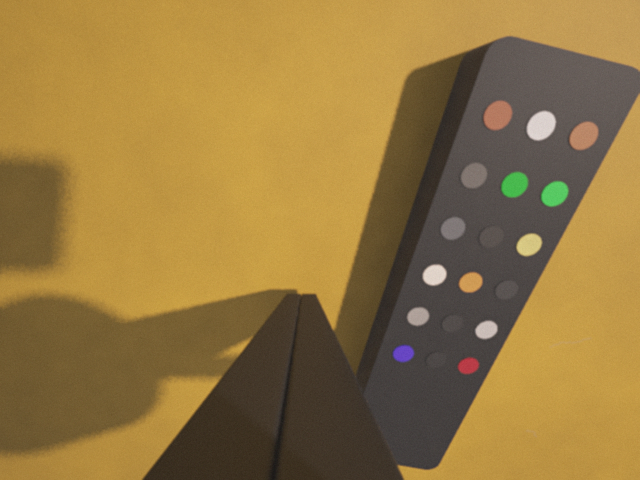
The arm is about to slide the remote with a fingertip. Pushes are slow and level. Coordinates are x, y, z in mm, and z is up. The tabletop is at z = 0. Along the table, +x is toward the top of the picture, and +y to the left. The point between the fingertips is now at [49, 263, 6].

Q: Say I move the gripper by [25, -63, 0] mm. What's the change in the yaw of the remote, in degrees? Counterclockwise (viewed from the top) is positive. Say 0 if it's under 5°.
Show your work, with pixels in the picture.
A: The push goes from [302, 306] to [487, 244].
In the picture, it goes mostly right.
The center of mass is at [448, 299].
The push's line passes above the center of mass.
Pushing right, above the center of mass, turns it clockwise.
Answer: -19
